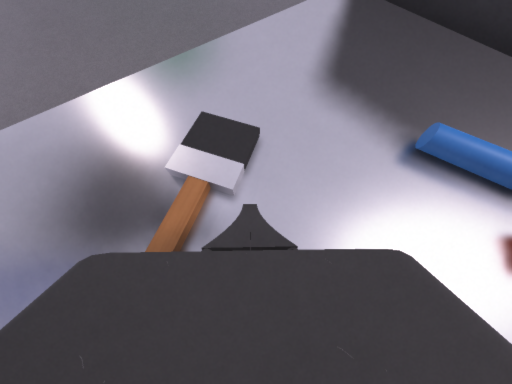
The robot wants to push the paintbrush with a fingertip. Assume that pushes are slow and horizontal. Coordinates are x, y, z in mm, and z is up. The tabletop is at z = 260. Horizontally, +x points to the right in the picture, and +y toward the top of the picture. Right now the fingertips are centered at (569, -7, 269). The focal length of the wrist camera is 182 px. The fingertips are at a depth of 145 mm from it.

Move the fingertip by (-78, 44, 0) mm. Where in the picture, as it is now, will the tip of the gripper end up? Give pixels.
(163, 161)

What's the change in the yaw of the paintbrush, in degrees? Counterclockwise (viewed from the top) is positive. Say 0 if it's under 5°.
-24

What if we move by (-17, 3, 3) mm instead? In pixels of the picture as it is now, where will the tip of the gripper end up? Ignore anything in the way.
(228, 203)

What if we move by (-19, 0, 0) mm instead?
(225, 208)
